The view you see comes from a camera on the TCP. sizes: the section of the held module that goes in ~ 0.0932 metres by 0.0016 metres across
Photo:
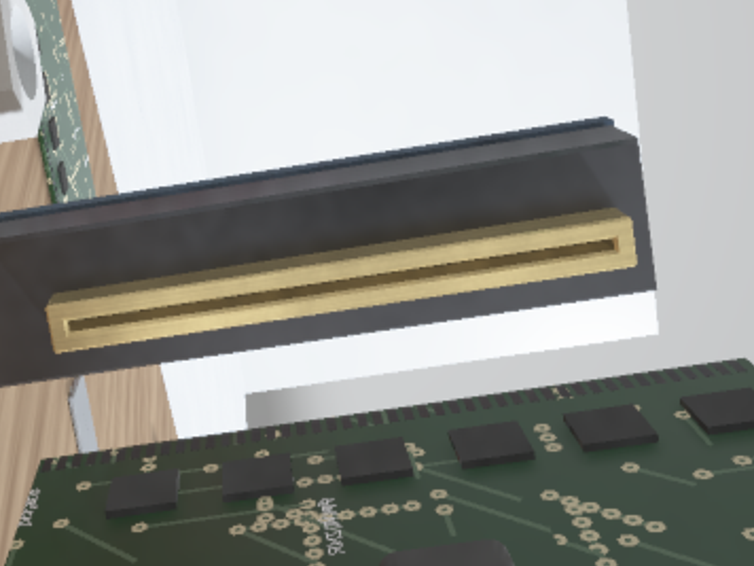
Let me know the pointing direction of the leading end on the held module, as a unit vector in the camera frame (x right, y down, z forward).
[0.04, -0.16, 0.99]

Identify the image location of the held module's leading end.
(386,414)

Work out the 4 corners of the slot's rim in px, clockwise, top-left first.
(78,320), (602,240), (603,252), (80,331)

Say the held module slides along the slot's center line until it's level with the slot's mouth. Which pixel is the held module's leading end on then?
(352,310)

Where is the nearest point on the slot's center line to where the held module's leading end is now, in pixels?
(365,384)

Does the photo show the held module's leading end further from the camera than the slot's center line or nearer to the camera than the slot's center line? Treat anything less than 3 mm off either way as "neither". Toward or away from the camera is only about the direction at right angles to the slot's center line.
further

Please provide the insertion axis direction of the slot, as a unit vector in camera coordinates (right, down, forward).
[0.05, -0.13, 0.99]

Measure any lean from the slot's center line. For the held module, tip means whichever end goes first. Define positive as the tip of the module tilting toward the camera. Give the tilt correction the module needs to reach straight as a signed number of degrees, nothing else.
-2

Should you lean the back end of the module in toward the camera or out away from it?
toward

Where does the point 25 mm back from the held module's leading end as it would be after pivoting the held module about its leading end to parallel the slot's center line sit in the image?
(417,510)

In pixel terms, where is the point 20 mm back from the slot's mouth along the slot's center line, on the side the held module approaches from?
(348,327)

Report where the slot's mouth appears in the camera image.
(336,287)

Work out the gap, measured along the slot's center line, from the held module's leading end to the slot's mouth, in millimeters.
42 mm

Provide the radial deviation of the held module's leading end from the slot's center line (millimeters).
5 mm
